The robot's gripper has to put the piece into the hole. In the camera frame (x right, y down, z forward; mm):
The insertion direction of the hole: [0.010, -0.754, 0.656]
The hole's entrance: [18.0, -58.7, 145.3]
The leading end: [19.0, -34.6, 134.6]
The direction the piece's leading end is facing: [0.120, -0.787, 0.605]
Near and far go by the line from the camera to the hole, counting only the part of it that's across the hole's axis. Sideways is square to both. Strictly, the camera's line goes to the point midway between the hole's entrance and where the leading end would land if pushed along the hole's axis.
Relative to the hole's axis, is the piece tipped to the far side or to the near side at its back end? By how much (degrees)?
Far side, 2 deg
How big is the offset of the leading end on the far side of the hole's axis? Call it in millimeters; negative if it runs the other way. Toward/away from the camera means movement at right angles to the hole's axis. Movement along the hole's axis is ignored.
+8
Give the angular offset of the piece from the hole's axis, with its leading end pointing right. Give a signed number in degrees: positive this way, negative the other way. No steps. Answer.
+7
